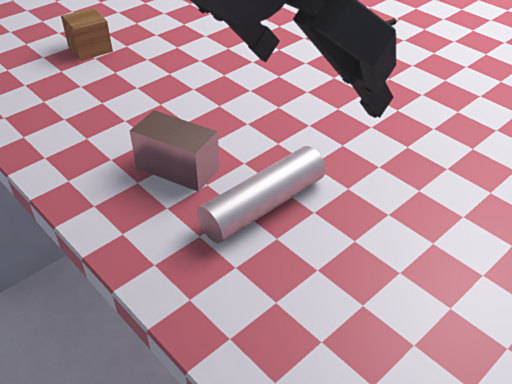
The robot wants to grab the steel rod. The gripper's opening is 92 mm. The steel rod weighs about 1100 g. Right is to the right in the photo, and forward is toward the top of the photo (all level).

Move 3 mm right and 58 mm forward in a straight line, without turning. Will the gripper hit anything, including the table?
No.
